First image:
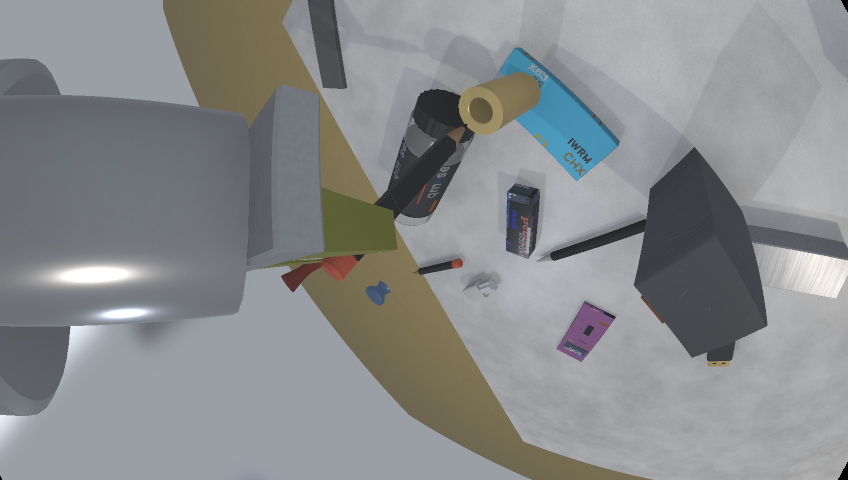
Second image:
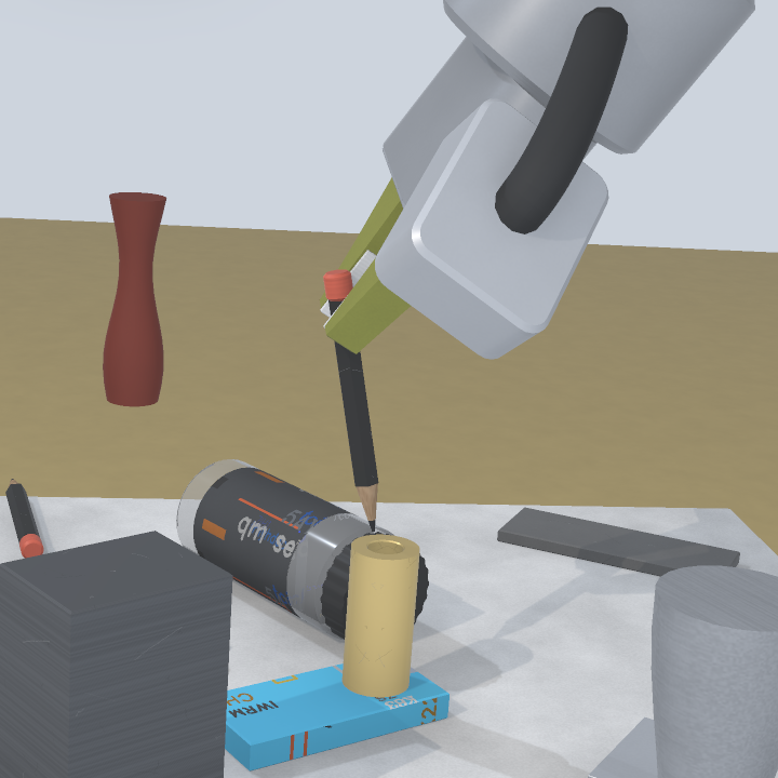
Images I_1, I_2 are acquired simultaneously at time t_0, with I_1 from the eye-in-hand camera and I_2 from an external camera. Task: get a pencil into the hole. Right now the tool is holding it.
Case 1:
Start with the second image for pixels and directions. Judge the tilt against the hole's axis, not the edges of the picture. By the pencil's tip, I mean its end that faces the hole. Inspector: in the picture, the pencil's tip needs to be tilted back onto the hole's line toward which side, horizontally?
Left
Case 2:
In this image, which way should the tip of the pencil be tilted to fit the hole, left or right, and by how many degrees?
Left, 11 degrees
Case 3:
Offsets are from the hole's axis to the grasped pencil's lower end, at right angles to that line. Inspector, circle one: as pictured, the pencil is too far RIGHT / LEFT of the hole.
Left
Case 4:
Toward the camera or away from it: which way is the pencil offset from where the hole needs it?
Away
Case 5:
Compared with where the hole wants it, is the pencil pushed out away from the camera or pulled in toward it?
Pushed out
